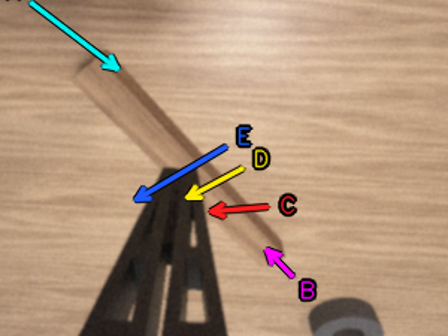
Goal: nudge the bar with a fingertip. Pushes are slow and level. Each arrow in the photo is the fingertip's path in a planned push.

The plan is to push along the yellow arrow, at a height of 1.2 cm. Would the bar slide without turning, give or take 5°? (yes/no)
no
